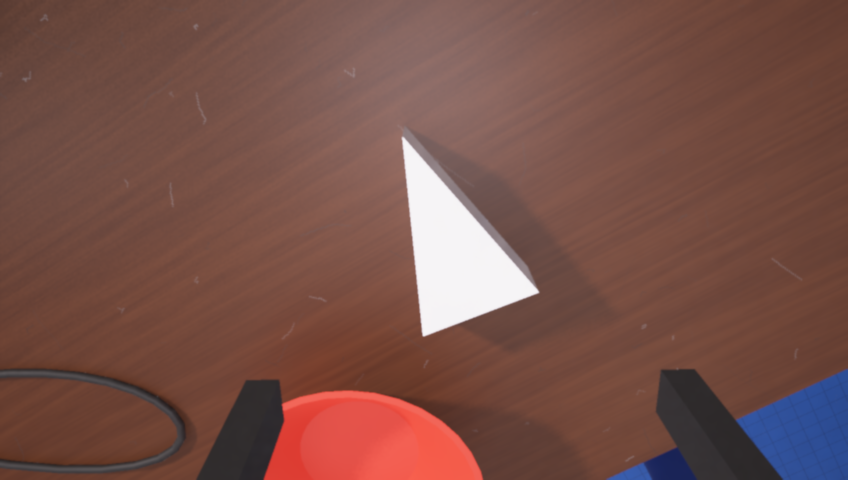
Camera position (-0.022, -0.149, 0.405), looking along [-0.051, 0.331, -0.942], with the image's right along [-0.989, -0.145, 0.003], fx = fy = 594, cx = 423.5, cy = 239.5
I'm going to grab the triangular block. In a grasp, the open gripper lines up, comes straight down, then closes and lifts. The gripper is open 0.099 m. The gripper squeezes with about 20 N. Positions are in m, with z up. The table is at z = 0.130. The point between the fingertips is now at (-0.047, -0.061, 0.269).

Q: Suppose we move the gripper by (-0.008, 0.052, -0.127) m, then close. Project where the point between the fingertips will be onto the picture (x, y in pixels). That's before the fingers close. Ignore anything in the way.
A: (448, 334)

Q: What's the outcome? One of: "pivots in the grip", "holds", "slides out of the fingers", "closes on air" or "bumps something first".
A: closes on air
